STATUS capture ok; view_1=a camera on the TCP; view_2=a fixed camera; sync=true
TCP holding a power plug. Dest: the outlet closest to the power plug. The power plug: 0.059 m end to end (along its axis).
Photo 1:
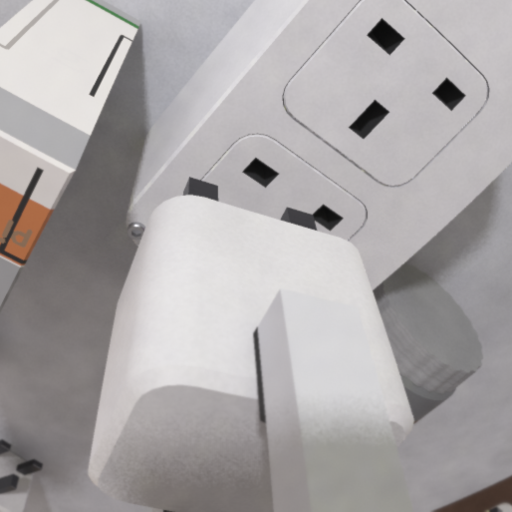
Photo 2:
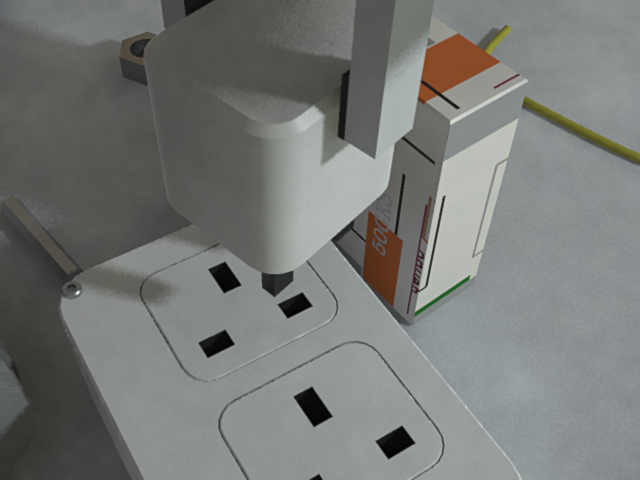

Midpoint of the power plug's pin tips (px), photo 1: (233, 236)
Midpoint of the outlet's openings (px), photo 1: (269, 220)
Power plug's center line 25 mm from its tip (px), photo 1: (237, 315)
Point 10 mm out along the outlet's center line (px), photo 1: (272, 245)
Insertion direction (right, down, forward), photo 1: [0.02, -0.46, 0.89]
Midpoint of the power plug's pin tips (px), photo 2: (279, 236)
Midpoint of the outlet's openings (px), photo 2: (238, 297)
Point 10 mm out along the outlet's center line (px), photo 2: (236, 272)
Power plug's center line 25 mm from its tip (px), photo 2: (279, 164)
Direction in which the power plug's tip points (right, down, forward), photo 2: [-0.04, 0.63, 0.78]
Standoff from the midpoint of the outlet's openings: 16 mm
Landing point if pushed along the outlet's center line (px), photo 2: (281, 277)
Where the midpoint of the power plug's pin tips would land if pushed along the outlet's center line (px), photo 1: (232, 195)
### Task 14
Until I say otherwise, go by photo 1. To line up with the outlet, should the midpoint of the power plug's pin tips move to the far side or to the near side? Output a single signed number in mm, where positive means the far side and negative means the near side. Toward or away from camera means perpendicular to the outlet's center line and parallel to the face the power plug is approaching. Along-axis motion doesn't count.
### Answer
9
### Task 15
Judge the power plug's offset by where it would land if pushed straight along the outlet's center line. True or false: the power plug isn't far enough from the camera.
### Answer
True
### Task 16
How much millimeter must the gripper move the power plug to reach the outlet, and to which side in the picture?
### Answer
9 mm to the right
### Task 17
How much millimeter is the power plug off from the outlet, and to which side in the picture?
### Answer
9 mm to the left
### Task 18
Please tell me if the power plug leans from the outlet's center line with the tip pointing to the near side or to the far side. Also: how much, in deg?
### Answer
1.4° to the far side
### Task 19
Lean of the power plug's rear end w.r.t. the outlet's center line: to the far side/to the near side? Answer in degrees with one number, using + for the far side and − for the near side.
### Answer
-1.4
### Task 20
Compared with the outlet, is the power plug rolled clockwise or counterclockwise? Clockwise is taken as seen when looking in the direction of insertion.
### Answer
Counterclockwise
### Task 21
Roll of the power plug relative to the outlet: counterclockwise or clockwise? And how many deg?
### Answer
17.2° counterclockwise
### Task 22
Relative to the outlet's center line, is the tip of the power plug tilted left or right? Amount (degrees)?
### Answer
1.3° left
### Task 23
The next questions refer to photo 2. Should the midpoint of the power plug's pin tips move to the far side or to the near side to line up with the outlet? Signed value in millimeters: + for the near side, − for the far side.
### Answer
5
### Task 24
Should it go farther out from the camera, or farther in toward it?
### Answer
Farther in toward the camera, 5 mm.
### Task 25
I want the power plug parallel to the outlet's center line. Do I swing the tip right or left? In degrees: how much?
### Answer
0.8° right
